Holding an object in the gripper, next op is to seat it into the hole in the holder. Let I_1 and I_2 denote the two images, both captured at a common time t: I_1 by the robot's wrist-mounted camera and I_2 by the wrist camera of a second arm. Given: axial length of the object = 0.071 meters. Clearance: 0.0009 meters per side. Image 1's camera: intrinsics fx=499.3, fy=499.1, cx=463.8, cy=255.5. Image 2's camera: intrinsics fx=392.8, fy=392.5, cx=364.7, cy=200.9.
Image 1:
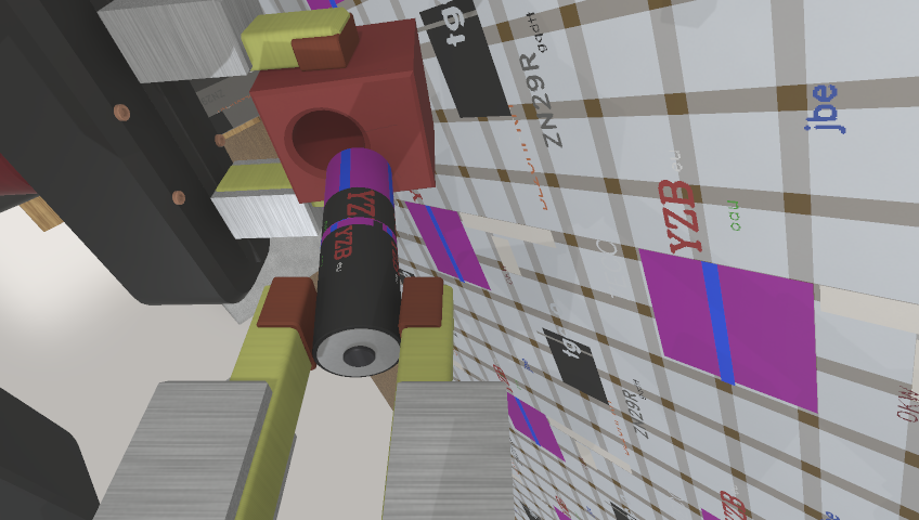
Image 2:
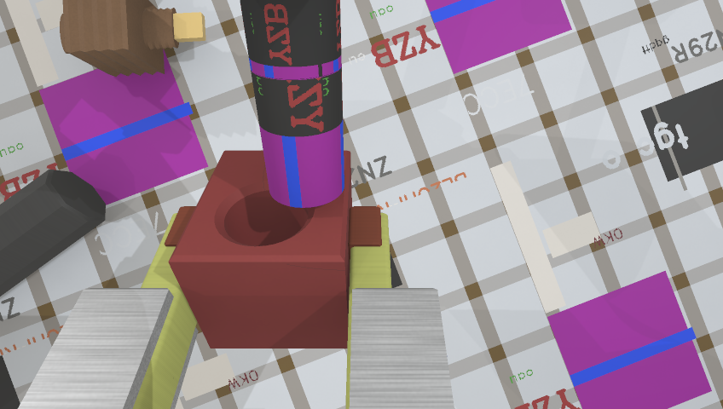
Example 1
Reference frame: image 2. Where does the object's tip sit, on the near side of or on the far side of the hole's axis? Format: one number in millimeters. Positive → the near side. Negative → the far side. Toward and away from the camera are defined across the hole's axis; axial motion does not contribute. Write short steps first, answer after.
Image 2: tip at (307, 187), hole at (265, 210)
Image 1: tip at (359, 174), hole at (328, 145)
Let g be the gap along the axis, d the offset away from image 2's camera, and s the offset to the right in image 2
s ≈ 12.3 mm
In image 2 it looks 4.0 mm out along the axis: 0.77 g + 0.64 d - 0.05 s = 4.0
In image 1 it looks 6.0 mm out along the axis: 0.57 g - 0.56 d + 0.6 s = 6.0
Solving: g = 2.1 mm, d = 4.6 mm
=> -4.6
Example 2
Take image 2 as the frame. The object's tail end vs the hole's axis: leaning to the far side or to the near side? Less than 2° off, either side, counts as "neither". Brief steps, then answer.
Tip at (307, 187)
30 mm back along its center line: (298, 81)
If it were straight, that would be at (295, 85)
The difference has a component of 4.5 px to the far side
At about 1.79 px/mm, that's 4.5 / 1.79 = 2.5 mm
Its tail end leans asin(2.5 / 30) = 5° that way, so its tip points to the near side
=> Far side
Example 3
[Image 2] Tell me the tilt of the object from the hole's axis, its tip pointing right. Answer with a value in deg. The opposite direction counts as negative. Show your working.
Tip at (307, 187)
30 mm back along its center line: (298, 81)
If it were straight, that would be at (295, 85)
The difference has a component of 4.2 px right
At about 4.27 px/mm, that's 4.2 / 4.27 = 1.0 mm
Its tail end leans asin(1.0 / 30) = 2° that way, so its tip points left
=> -2
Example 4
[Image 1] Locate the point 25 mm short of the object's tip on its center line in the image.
(359, 224)
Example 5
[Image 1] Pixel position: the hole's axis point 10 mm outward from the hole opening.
(323, 164)
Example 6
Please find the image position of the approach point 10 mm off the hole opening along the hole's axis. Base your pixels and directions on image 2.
(259, 181)
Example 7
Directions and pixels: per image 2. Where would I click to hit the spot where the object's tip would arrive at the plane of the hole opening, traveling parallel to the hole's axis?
(308, 192)
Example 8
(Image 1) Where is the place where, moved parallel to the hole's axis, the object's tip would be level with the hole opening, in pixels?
(360, 170)
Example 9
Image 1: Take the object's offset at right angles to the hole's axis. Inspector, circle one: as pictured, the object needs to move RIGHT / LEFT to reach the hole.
Left
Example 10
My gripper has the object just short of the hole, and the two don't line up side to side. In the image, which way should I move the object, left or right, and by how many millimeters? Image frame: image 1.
Left, 11.3 mm
